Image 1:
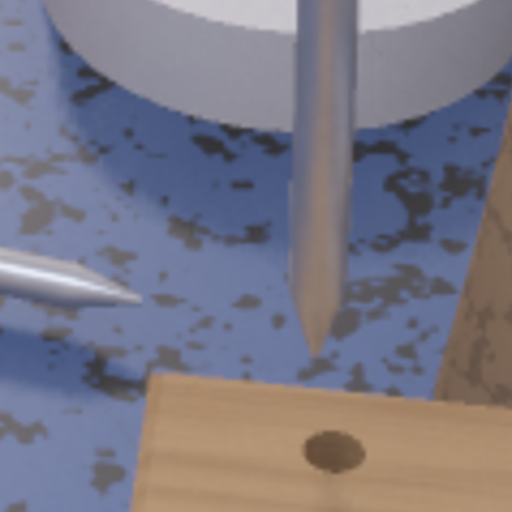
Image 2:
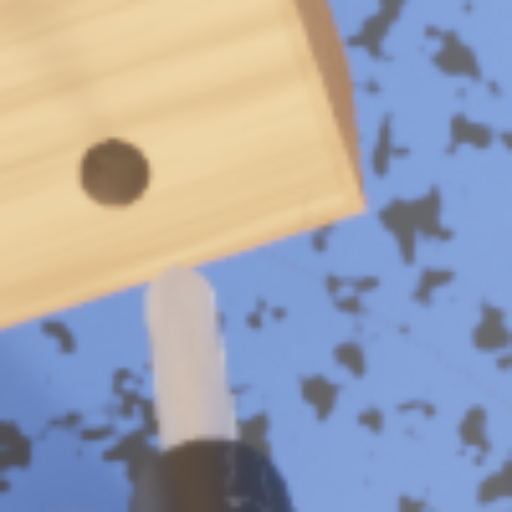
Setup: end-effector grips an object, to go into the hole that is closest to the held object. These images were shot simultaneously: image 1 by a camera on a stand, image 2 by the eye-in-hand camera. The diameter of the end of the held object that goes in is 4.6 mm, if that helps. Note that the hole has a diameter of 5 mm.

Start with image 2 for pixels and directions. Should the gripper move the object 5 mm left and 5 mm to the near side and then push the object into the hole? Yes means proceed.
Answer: No. Swing the object's back end 4° left, pivoting on its leading end. Then make that move, and slide it straight in.
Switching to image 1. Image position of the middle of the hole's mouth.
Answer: [333, 451]
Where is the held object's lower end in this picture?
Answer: [315, 354]
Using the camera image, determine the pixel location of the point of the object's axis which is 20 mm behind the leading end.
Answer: [322, 154]
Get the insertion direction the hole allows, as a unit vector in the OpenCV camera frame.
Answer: [-0.01, 0.70, 0.72]
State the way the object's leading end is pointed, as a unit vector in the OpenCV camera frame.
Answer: [0.06, 0.71, 0.70]
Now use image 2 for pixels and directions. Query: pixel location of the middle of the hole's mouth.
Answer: [114, 173]
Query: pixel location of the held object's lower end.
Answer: [175, 267]
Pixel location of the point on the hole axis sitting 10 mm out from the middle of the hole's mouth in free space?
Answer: [107, 221]
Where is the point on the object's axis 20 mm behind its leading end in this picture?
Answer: [190, 374]
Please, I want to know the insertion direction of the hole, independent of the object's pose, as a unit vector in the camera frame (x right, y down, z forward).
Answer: [-0.05, -0.36, 0.93]
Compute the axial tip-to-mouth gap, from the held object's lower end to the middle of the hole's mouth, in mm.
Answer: 5
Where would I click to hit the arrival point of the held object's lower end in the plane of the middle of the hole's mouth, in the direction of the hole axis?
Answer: [176, 243]
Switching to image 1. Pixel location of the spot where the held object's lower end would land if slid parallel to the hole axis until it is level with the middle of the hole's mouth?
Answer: [309, 398]
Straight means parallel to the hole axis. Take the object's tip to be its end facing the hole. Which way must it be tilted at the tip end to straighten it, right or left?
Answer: left
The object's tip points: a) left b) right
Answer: b
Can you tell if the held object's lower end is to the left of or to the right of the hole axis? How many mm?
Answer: 3 mm left
